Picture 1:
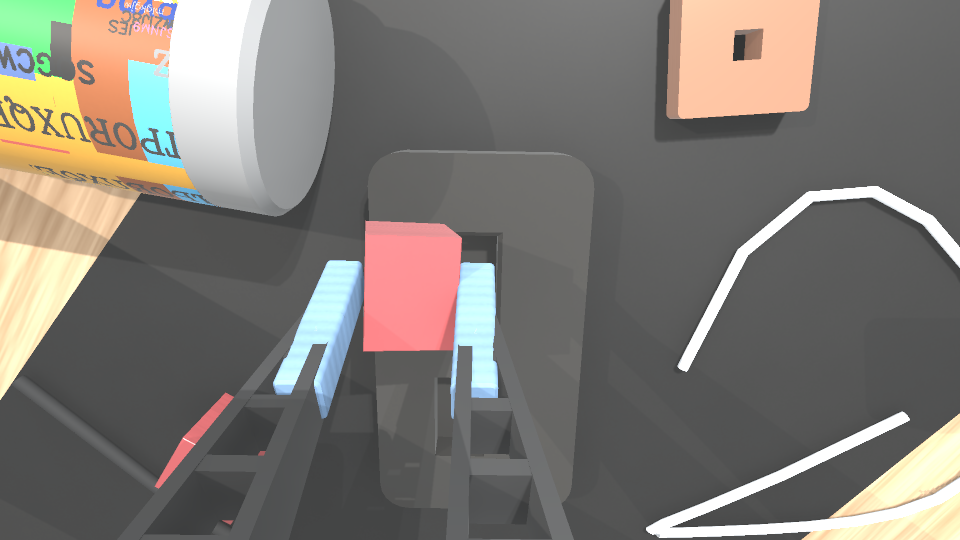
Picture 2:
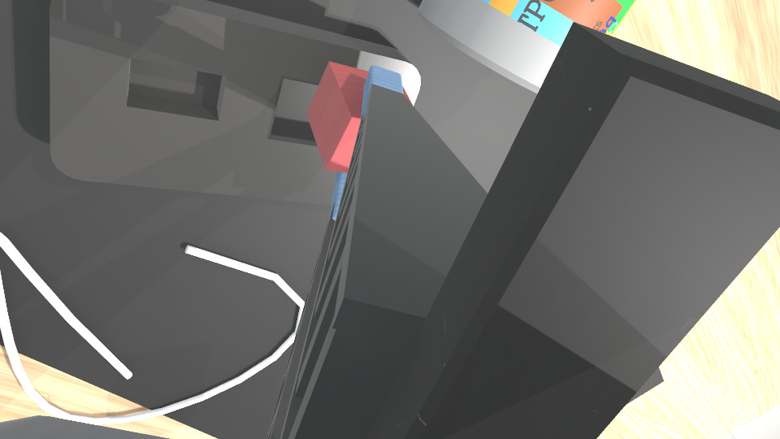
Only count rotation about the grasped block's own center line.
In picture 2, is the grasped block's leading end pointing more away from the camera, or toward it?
Away

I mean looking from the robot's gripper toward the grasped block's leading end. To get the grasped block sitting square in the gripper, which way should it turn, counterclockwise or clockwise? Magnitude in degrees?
2.7° counterclockwise
